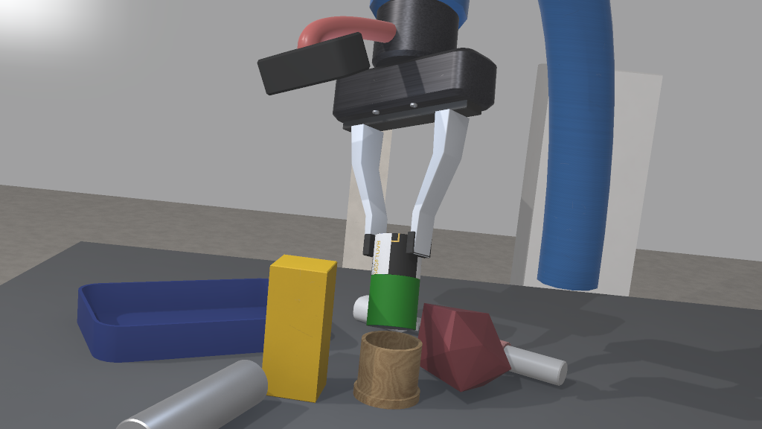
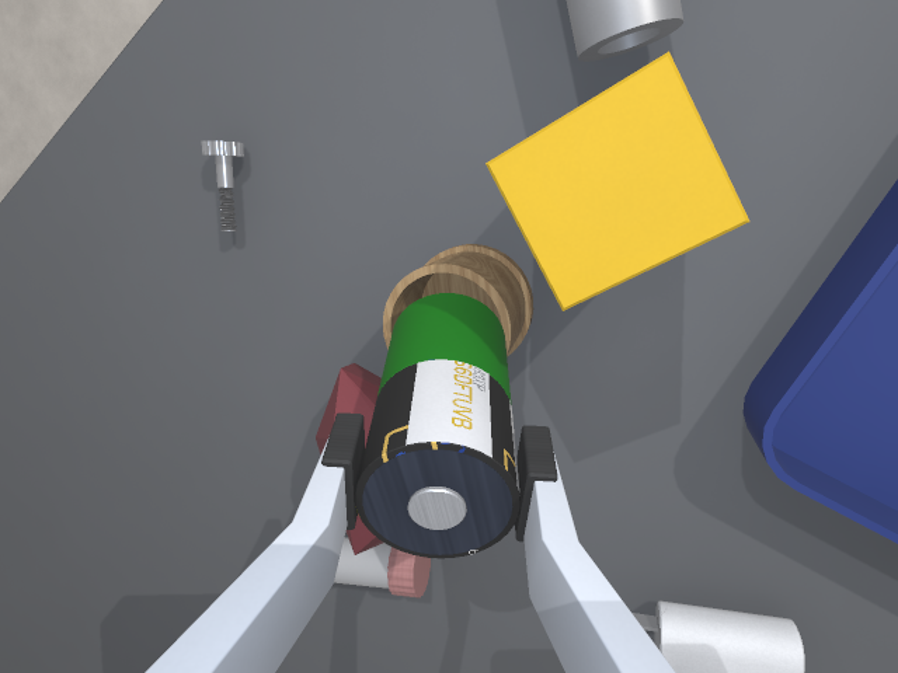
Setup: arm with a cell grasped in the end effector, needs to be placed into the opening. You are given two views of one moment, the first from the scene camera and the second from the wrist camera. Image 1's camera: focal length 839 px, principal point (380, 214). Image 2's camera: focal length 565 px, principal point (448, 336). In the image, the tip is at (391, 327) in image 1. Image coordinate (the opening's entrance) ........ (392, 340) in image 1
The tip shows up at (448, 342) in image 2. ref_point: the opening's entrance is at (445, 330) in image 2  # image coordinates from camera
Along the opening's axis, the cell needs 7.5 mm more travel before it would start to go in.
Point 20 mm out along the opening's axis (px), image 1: (395, 311)
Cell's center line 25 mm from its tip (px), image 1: (394, 290)
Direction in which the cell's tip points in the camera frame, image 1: [-0.09, 0.98, -0.19]
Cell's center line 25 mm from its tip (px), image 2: (444, 395)
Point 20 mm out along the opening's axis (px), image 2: (425, 348)
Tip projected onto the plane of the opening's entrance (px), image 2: (454, 336)
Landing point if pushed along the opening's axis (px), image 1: (389, 338)
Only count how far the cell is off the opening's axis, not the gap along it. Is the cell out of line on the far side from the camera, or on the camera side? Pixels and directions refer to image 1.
On the far side from the camera, 3 mm.
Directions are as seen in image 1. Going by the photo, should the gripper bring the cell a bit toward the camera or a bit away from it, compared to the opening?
A bit toward the camera, 3 mm.
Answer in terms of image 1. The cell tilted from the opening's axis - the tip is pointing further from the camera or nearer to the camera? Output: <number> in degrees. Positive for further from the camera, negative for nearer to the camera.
-21
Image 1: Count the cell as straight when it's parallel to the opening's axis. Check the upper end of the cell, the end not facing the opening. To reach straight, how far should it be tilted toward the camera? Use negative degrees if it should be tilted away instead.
21°
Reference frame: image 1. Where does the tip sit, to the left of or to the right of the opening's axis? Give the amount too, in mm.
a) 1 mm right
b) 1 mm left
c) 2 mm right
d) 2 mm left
d
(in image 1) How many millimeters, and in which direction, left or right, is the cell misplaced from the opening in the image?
2 mm, left
